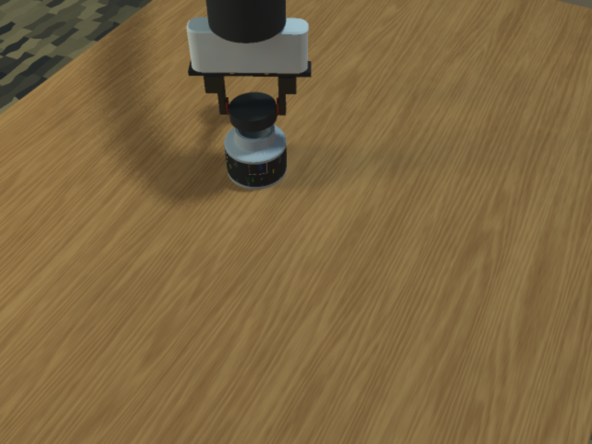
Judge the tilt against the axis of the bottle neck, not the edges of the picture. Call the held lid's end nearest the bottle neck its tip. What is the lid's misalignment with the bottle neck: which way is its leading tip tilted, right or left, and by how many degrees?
Right, 2.6 degrees
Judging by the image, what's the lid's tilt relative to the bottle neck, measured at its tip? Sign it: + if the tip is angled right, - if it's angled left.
2.6°
